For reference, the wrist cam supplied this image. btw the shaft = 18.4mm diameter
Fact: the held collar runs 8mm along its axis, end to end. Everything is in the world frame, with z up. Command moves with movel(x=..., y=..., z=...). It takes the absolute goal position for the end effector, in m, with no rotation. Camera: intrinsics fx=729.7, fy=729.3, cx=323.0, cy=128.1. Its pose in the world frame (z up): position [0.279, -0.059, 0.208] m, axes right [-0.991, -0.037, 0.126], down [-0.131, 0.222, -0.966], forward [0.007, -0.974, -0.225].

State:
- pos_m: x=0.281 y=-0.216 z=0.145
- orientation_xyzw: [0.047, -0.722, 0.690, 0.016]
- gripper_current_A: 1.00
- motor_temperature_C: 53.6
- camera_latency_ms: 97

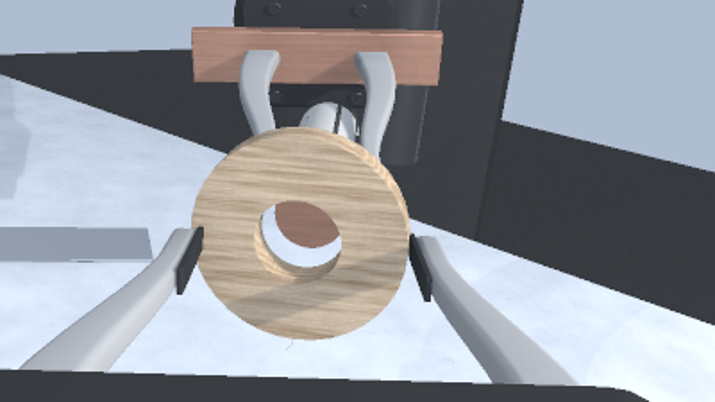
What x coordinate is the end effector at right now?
0.281
